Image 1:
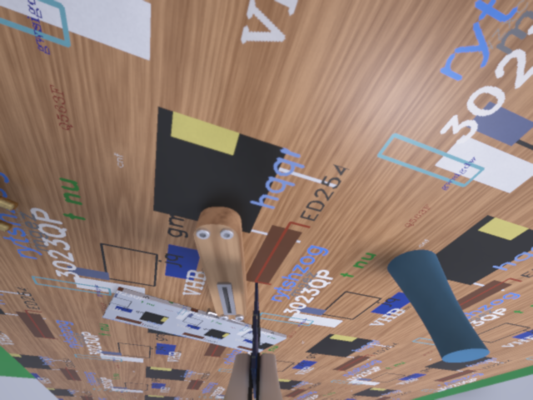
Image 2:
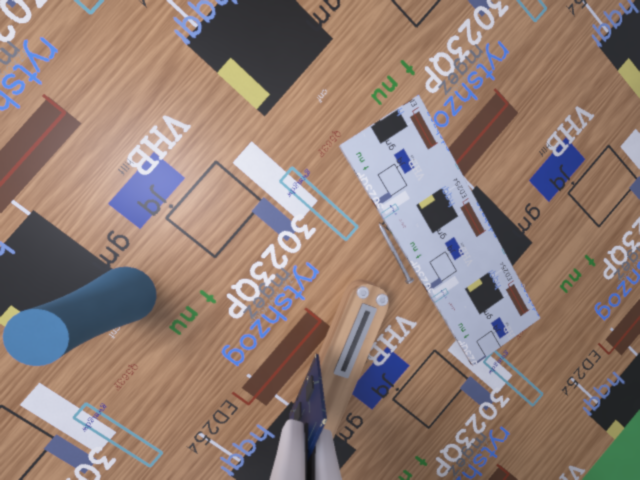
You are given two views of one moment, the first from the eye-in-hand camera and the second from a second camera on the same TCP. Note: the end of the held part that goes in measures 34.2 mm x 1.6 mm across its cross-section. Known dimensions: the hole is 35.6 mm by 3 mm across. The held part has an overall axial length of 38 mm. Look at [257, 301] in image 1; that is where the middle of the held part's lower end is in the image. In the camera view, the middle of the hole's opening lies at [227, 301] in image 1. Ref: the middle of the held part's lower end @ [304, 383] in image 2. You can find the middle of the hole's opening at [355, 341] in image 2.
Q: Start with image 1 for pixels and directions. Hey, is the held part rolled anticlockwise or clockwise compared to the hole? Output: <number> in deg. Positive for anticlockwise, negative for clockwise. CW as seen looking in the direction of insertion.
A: 1

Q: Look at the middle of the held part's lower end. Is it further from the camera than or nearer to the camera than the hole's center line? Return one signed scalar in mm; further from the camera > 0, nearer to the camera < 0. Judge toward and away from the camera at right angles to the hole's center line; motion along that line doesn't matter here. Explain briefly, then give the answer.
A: Image 1: leading end at [257, 301], hole at [227, 301]
Image 2: leading end at [304, 383], hole at [355, 341]
Let g be the gap along the axis, d the offset away from image 1's camera, and s the offset to the right in image 1
s ≈ 18.3 mm
In image 1 it looks -1.0 mm out along the axis: 0.9 g + 0.44 d - 0.03 s = -1.0
In image 2 it looks -31.8 mm across the axis (right is positive): 0.83 d - 0.55 s = -31.8
Solving: g = 12.3 mm, d = -26.2 mm
Answer: -26.2

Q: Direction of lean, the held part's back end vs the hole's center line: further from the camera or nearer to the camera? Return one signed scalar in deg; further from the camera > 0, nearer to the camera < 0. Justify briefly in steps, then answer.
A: If it were straight, the held part would be seen about 64° from end-on
It's seen about 58° from end-on
Its back end leans 64 - 58 = 6° nearer to the camera, so its leading end points further from the camera
Answer: -6
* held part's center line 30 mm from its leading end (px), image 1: [255, 363]
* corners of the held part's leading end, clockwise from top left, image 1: [255, 282], [258, 282], [259, 318], [256, 318]
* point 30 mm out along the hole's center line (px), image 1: [220, 352]
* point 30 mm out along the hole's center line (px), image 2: [372, 372]
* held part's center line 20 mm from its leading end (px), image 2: [305, 417]
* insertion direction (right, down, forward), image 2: [-0.12, -0.08, 0.99]
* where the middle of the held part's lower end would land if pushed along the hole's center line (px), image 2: [302, 370]
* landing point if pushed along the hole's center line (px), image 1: [257, 281]

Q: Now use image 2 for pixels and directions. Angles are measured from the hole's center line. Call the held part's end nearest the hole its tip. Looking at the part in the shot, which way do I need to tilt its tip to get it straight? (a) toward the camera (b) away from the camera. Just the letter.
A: b

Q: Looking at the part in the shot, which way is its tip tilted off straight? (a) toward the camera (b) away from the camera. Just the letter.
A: a
